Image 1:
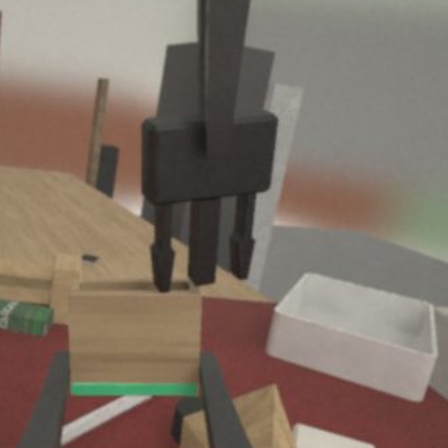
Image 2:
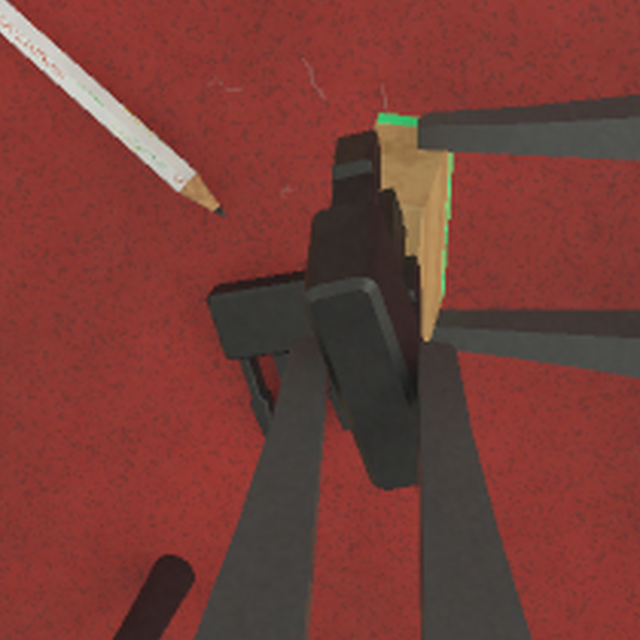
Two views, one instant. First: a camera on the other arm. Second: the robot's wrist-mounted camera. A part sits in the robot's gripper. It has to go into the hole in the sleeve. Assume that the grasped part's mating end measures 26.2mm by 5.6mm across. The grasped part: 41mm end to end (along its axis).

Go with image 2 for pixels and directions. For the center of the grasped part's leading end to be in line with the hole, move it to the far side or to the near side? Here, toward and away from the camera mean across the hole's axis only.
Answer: far side

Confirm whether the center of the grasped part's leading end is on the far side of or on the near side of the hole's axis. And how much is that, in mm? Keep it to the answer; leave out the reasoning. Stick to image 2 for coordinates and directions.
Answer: 16 mm to the near side

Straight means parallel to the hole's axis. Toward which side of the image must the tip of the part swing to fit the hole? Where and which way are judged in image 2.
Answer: Right

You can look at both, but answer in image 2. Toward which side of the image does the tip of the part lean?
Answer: Left

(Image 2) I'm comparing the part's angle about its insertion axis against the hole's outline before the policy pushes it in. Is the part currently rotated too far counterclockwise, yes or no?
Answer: Yes.

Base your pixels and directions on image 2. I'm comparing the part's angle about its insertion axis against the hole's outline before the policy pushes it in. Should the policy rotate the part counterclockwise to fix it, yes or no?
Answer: No.

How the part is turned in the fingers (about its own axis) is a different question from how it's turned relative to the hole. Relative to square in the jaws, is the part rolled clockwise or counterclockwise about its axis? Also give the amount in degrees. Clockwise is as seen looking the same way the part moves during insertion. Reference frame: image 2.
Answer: 17° counterclockwise
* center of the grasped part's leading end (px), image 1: [200, 281]
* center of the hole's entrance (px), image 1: [134, 286]
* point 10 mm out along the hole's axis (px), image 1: [134, 247]
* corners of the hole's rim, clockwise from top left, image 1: [81, 281], [188, 281], [190, 290], [78, 290]
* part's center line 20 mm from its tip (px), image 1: [205, 206]
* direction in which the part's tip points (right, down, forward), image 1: [0.02, 0.88, 0.47]
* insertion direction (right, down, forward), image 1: [0.01, 0.96, 0.30]
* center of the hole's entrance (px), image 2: [379, 298]
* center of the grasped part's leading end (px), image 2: [379, 205]
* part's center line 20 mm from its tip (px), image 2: [377, 287]
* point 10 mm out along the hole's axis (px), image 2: [364, 338]
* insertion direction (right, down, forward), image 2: [0.26, -0.48, 0.84]
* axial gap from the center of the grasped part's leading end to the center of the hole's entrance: 1 mm
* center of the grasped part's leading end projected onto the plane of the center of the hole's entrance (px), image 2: [381, 200]
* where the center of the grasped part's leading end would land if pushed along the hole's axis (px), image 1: [200, 286]

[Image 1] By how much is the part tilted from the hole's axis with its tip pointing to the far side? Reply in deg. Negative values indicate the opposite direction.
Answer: +11

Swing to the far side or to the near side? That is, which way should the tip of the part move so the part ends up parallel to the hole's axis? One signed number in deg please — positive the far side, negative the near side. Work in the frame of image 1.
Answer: -11
